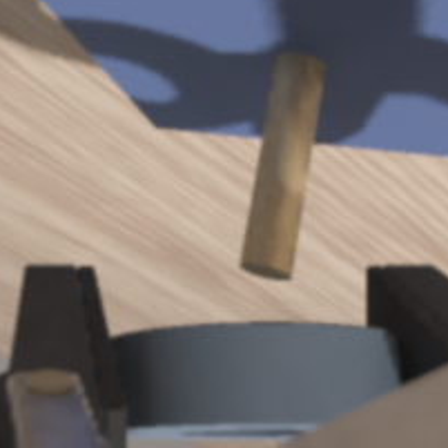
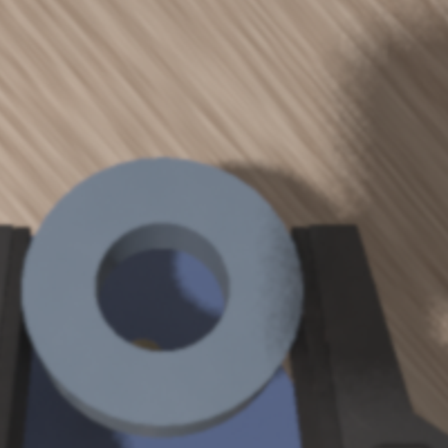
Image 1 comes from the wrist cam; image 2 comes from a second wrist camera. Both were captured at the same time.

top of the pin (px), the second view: [144, 361]
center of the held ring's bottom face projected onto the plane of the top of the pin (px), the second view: [145, 320]
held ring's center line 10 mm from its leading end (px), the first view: [252, 432]
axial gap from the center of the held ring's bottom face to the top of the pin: 7.5 mm
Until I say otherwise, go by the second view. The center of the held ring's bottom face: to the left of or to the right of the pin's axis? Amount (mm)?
right, 0.2 mm
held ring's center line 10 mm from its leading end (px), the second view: [162, 286]
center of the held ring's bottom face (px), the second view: [161, 308]
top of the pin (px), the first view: [265, 272]
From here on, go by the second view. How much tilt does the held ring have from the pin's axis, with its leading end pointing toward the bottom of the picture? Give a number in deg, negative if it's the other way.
1
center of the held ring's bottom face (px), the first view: [243, 341]
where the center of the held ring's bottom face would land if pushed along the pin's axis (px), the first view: [254, 281]
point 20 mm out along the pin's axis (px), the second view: [189, 328]
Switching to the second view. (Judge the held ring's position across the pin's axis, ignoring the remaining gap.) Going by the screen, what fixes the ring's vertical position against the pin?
Bring it lower
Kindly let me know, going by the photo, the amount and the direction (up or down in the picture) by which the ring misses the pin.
Up, 5.9 mm
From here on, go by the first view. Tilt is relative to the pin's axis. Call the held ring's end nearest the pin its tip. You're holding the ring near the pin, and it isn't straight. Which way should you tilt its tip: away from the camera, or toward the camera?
away
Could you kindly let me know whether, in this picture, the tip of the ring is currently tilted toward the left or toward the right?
The tip is tilted toward the left.
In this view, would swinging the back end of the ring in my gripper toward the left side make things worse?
No
